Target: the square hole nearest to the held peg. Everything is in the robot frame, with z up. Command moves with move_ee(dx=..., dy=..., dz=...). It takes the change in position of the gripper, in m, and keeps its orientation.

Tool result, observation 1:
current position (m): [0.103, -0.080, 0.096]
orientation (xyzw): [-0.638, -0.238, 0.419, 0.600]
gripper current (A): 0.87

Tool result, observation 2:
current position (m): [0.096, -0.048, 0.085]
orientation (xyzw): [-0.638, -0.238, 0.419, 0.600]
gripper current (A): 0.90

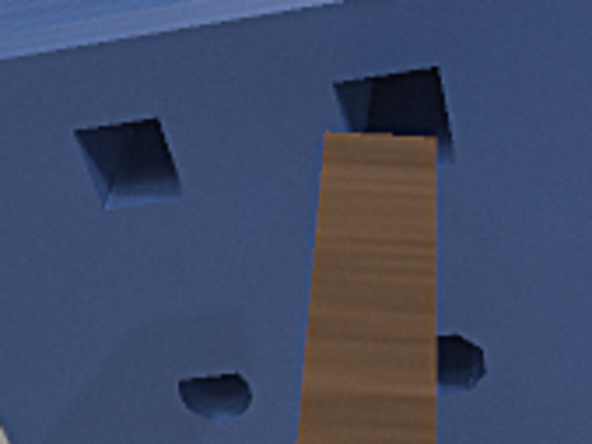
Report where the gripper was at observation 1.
[0.103, -0.080, 0.096]
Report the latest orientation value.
[-0.638, -0.238, 0.419, 0.600]
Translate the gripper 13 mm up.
move_ee(dx=0.000, dy=0.000, dz=0.013)
